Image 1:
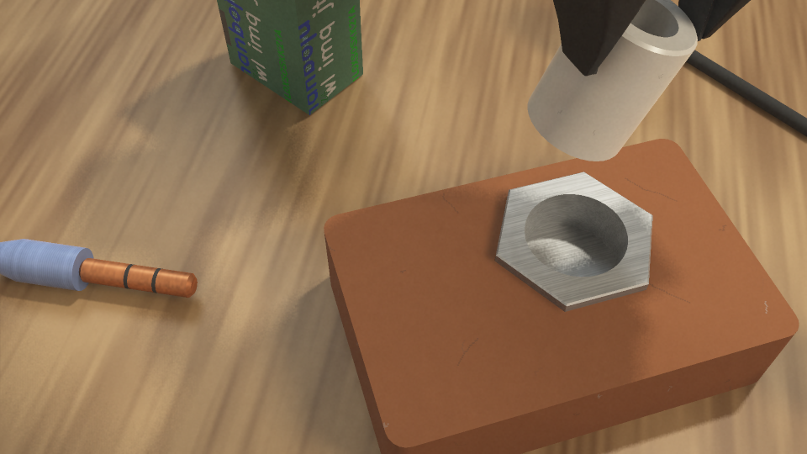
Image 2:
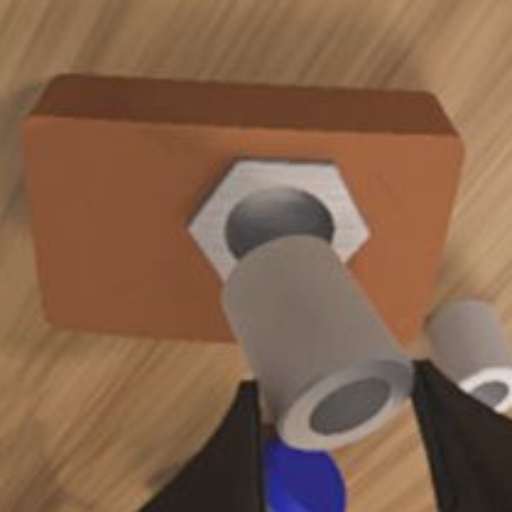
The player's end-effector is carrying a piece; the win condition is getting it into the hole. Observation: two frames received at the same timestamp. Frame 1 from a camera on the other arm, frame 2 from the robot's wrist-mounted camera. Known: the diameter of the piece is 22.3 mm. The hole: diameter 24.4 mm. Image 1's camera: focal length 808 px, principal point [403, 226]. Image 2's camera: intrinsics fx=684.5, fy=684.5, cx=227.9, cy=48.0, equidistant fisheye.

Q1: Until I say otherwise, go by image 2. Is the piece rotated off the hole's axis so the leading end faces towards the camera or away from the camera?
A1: Towards

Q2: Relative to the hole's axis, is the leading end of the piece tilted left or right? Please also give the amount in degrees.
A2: 18° left

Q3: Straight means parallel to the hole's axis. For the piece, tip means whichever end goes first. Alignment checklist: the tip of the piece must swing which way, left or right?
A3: right
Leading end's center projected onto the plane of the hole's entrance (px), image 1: [554, 205]
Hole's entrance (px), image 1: [576, 233]
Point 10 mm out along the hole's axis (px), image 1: [583, 207]
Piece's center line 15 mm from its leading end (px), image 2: [314, 343]
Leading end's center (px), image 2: [282, 284]

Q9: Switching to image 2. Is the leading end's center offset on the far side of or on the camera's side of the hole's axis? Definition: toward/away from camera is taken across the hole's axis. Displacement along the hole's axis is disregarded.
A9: Camera's side

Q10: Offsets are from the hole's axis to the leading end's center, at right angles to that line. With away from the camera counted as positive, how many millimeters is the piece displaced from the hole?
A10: -9.4 mm
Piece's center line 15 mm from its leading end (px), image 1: [609, 70]
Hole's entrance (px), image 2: [279, 233]
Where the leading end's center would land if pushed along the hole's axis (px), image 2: [276, 197]

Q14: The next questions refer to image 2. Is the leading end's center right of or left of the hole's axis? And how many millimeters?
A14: 0.2 mm left
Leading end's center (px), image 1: [574, 122]
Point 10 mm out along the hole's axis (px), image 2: [281, 261]

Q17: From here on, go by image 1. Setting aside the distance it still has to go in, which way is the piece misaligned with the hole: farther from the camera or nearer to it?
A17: Farther

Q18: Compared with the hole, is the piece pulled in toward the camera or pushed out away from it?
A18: Pushed out
